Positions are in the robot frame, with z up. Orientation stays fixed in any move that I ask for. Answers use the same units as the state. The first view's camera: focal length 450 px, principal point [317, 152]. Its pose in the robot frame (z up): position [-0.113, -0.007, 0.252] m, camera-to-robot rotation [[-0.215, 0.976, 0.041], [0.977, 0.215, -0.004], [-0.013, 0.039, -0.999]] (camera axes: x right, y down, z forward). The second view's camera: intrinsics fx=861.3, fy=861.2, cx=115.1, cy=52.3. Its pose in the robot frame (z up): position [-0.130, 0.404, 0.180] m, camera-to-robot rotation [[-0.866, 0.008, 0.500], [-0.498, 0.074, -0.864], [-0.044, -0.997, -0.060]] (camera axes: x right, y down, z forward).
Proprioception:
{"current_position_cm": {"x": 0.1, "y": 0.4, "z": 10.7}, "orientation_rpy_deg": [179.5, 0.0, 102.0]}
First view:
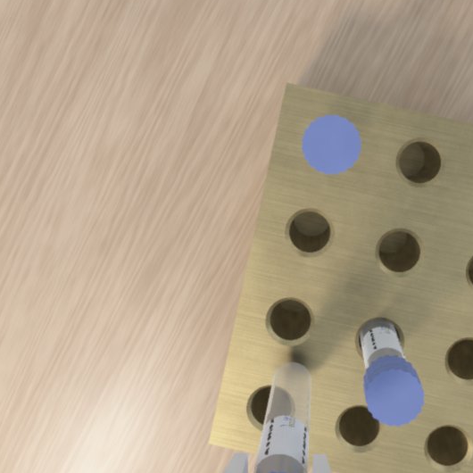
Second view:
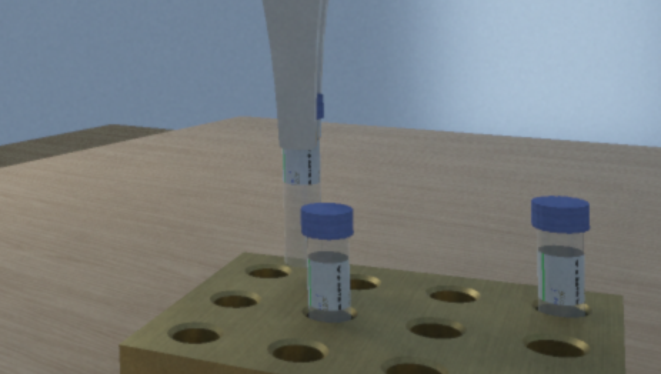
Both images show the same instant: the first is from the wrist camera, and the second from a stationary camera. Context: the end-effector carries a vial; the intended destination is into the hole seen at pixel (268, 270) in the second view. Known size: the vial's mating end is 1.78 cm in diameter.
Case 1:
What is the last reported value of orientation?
[179.5, 0.0, 102.0]
